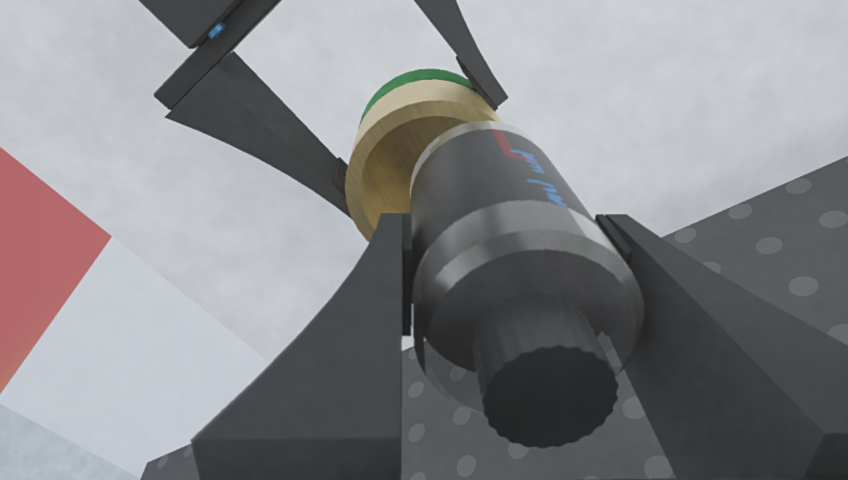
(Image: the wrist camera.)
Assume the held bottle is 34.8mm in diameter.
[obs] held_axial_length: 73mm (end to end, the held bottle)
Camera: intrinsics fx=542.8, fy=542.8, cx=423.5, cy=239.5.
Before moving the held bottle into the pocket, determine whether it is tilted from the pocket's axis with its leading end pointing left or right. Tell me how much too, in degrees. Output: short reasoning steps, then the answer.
Leading end at (480, 188)
50 mm back along its center line: (517, 300)
If it were straight, that would be at (517, 301)
The difference has a component of 0.3 px right
At about 6.1 px/mm, that's 0.3 / 6.1 = 0.0 mm
Its rear end leans asin(0.0 / 50) = 0° that way
Answer: 0°
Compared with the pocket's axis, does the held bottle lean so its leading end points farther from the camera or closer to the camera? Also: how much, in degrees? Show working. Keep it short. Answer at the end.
If it were straight, the held bottle would be seen about 23° from end-on
It's seen about 23° from end-on
Its rear end leans 23 - 23 = 0°
Answer: 0°
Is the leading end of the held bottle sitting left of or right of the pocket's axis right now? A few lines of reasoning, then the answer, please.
Leading end at (480, 188), pocket at (435, 190)
Gap along the axis ≈ 9.4 mm
Pushed straight in, it lands at (475, 174)
Its miss has a component of 42.7 px right
Scale that way ≈ 3.8 px/mm
Offset = 42.7 / 3.8 = 11.2 mm
Answer: right
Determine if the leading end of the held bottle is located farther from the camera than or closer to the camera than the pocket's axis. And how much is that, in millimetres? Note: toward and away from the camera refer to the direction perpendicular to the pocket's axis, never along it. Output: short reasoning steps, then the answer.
Leading end at (480, 188), pocket at (435, 190)
Gap along the axis ≈ 9.4 mm
Pushed straight in, it lands at (475, 174)
Its miss has a component of 6.7 px closer to the camera
Scale that way ≈ 3.53 px/mm
Offset = 6.7 / 3.53 = 1.9 mm
Answer: 1.9 mm closer
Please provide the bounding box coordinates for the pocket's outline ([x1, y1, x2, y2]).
[360, 116, 510, 256]
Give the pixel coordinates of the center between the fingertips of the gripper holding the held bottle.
(500, 253)
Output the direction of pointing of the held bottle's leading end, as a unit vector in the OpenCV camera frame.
[-0.03, -0.45, 0.89]
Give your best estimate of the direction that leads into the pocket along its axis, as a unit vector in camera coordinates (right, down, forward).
[-0.03, -0.46, 0.89]
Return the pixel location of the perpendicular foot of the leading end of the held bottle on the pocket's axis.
(437, 205)
